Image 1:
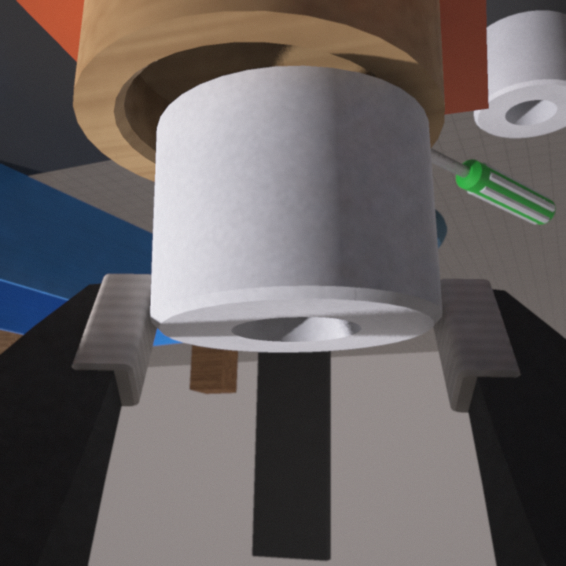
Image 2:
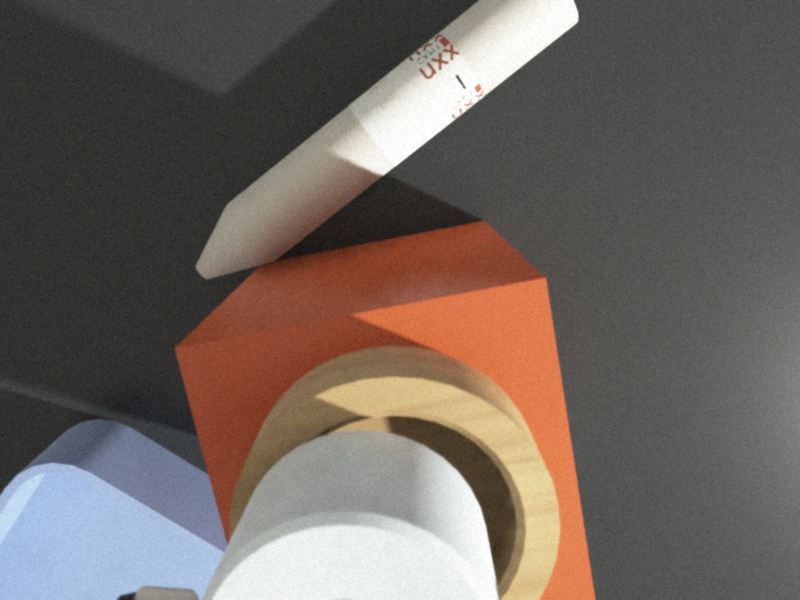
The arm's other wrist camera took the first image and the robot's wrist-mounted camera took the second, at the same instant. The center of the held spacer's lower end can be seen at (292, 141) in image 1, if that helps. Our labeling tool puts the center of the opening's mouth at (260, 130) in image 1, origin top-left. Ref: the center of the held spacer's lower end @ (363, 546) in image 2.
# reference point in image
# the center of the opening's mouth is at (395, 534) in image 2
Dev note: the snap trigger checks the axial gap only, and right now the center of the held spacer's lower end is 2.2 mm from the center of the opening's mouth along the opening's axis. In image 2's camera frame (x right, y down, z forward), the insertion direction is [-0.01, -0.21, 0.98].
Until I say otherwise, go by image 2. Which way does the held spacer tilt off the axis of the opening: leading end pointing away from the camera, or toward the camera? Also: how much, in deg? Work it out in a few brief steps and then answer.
Leading end at (363, 546)
10 mm back along its center line: (359, 582)
If it were straight, that would be at (361, 584)
The difference has a component of 1.8 px toward the camera
At about 6.33 px/mm, that's 1.8 / 6.33 = 0.3 mm
Its tail end leans asin(0.3 / 10) = 2° that way, so its leading end points away from the camera
So: away, 2 degrees

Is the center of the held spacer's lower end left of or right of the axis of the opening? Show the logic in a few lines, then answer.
Leading end at (363, 546), opening at (395, 534)
Gap along the axis ≈ 2.2 mm
Pushed straight in, it lands at (364, 538)
Its miss has a component of 30.3 px left
Scale that way ≈ 6.35 px/mm
Offset = 30.3 / 6.35 = 4.8 mm
So: left

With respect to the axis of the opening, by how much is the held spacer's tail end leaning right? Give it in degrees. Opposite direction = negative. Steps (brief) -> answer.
Leading end at (363, 546)
10 mm back along its center line: (359, 582)
If it were straight, that would be at (361, 584)
The difference has a component of 2.2 px left
At about 7.07 px/mm, that's 2.2 / 7.07 = 0.3 mm
Its tail end leans asin(0.3 / 10) = 2° that way, so its leading end points right
So: -2

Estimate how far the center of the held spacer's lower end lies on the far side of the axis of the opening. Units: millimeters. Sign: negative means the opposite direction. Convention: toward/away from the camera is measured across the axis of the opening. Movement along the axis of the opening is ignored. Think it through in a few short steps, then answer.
Image 2: leading end at (363, 546), opening at (395, 534)
Image 1: leading end at (292, 141), opening at (260, 130)
Let g be the gap along the axis, d the offset away from image 2's camera, and s the offset to the right in image 2
s ≈ -4.8 mm
In image 2 it looks 1.7 mm out along the axis: 0.5 g + 0.87 d + 0.03 s = 1.7
In image 1 it looks 1.3 mm out along the axis: 0.88 g - 0.48 d + 0.05 s = 1.3
Solving: g = 2.2 mm, d = 0.8 mm
So: 0.8
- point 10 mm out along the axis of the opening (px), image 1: (258, 194)
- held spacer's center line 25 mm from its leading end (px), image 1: (295, 313)
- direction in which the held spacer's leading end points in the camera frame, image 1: [-0.01, -0.97, 0.25]
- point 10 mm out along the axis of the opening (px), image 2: (395, 571)
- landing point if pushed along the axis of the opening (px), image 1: (292, 127)
